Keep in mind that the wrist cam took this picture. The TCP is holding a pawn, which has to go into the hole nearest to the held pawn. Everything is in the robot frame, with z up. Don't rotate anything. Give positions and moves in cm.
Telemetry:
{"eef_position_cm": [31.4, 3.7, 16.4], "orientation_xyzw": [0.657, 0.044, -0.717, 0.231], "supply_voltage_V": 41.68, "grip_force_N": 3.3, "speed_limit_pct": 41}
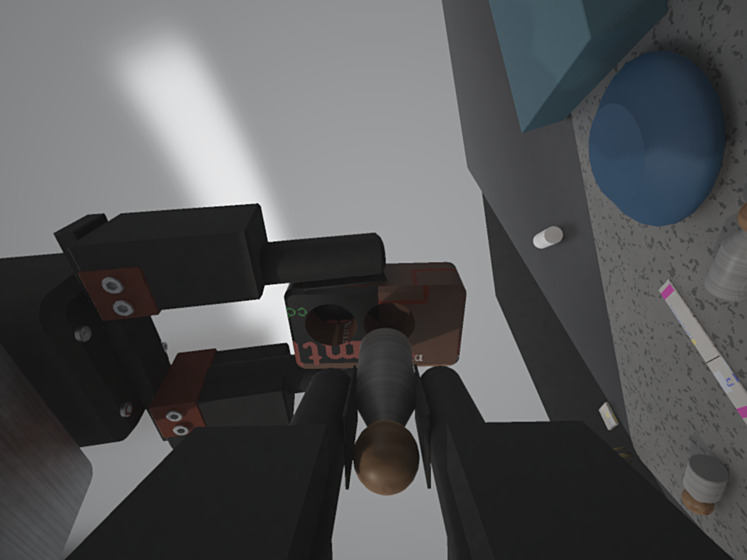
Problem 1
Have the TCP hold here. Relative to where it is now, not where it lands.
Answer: [0.0, 0.0, 0.0]
